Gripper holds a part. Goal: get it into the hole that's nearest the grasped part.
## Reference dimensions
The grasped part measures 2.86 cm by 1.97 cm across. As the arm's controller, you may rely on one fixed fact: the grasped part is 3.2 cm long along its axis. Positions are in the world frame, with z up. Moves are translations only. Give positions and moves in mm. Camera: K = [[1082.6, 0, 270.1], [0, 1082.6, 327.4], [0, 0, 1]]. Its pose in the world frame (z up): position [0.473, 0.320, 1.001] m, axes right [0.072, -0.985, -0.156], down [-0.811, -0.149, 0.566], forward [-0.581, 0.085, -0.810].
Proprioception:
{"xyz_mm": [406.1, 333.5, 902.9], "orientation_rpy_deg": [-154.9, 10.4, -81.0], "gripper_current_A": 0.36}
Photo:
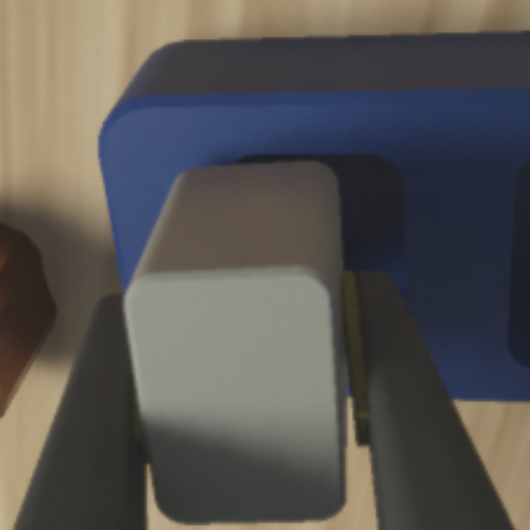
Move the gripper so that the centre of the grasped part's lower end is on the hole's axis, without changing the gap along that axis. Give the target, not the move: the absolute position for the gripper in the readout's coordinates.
[406.4, 327.0, 902.9]
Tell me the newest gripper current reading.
0.36 A
